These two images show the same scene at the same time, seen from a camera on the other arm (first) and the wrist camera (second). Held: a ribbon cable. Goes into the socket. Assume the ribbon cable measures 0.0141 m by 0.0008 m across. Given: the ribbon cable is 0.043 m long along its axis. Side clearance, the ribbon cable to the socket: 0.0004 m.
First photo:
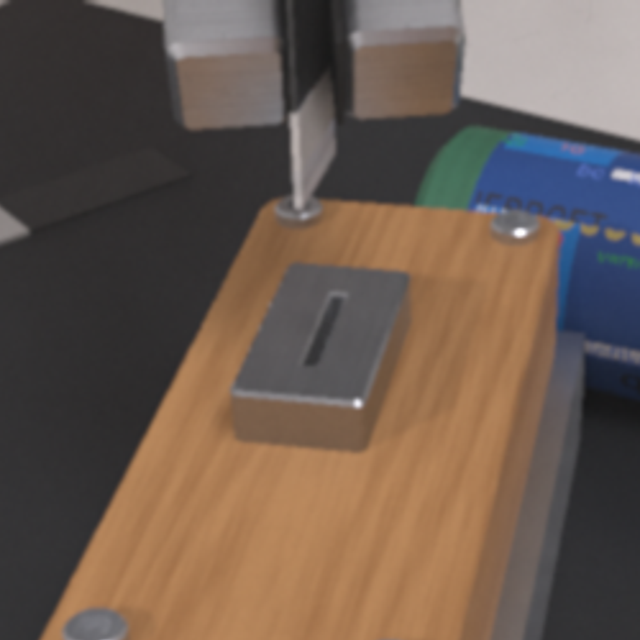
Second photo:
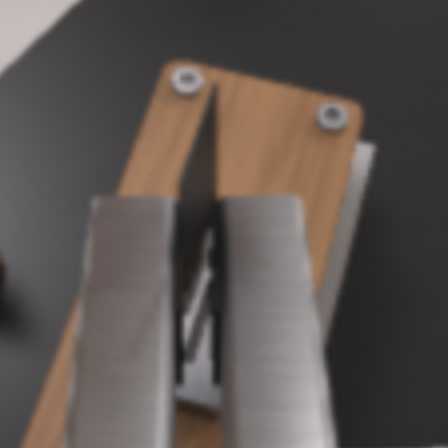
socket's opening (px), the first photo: [324, 328]
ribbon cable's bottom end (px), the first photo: [315, 180]
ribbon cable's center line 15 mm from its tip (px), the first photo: [310, 37]
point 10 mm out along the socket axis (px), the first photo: [319, 247]
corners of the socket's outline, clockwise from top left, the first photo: [331, 293], [345, 294], [316, 364], [301, 363]
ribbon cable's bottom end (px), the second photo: [201, 273]
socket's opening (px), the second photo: [200, 320]
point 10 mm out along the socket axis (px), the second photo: [200, 295]
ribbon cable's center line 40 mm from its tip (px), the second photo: [198, 144]
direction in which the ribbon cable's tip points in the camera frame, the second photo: [0.02, 0.56, 0.83]
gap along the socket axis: 17.9 mm
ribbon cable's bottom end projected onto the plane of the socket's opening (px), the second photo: [200, 319]
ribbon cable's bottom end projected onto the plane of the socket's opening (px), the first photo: [323, 328]

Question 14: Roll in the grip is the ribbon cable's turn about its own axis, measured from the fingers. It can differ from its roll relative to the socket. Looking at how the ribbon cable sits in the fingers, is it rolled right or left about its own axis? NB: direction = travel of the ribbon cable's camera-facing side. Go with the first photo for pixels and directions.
left

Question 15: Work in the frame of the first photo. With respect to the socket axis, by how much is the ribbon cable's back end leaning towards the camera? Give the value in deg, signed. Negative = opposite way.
-3

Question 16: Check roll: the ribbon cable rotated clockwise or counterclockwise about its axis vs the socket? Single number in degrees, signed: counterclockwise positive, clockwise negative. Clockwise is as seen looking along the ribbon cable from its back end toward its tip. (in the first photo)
-1
